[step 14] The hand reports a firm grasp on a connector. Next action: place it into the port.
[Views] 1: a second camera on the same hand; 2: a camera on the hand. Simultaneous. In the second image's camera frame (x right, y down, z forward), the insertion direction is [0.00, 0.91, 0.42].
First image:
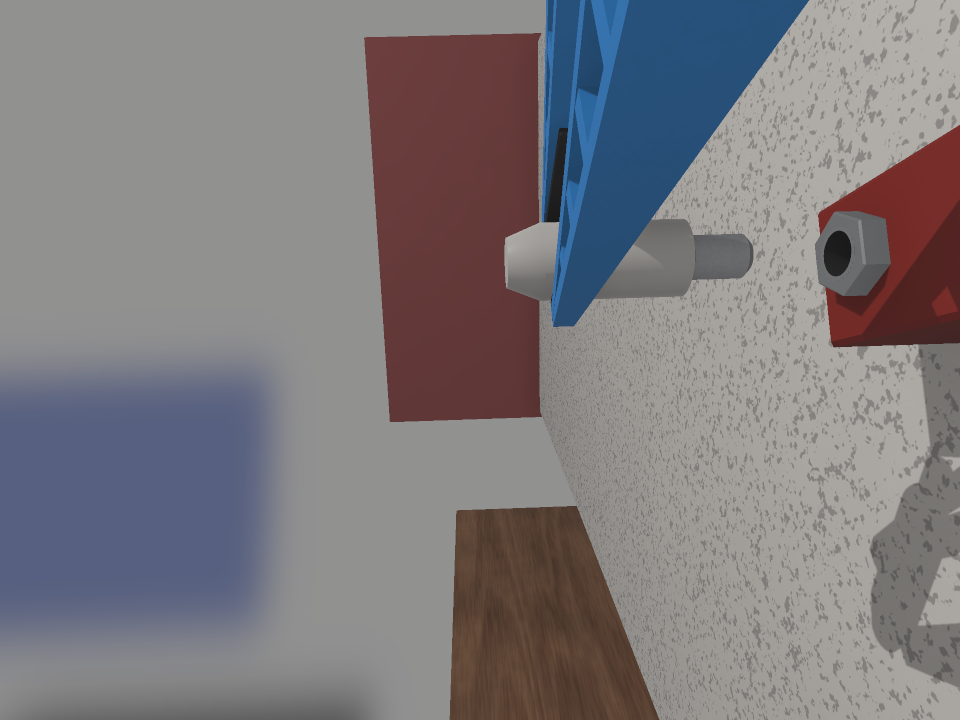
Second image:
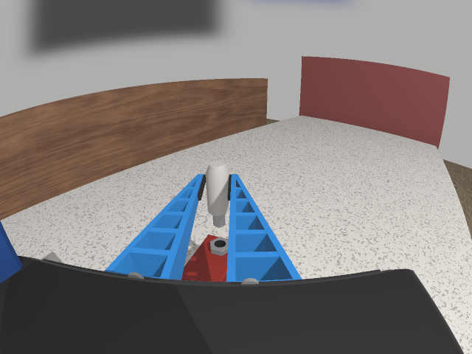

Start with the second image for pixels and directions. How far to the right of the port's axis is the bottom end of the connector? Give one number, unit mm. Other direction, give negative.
0.1
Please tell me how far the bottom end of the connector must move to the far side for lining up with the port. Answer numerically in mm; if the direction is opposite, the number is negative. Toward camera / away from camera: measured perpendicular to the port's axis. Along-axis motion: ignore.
0.0
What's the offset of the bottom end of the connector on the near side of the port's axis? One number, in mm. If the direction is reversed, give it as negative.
0.0
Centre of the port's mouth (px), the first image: (837, 253)
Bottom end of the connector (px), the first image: (746, 256)
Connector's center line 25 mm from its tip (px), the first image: (628, 259)
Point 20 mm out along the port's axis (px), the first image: (743, 256)
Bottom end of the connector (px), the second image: (219, 224)
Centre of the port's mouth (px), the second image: (220, 243)
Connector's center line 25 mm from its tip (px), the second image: (218, 197)
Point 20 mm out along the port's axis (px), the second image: (219, 224)
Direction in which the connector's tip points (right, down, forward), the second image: [0.00, 0.91, 0.42]
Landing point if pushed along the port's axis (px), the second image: (220, 243)
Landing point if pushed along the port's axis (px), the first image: (837, 253)
